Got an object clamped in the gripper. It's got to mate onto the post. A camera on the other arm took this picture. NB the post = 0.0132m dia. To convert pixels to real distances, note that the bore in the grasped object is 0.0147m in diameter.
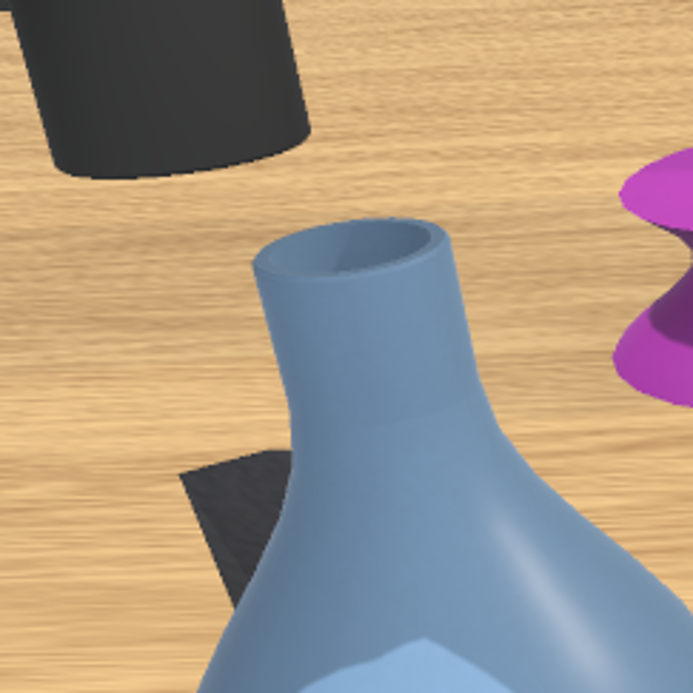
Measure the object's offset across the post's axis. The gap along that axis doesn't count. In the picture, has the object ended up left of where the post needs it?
Yes

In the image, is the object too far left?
Yes

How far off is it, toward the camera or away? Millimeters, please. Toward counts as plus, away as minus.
-17.1 mm

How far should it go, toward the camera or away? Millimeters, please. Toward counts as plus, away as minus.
+17.1 mm

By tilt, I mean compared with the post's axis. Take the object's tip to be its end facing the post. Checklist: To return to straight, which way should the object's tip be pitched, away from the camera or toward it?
The tip should be pitched 3.2° away from the camera.

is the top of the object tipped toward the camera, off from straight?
no

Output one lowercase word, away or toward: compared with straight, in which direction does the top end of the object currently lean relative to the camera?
away
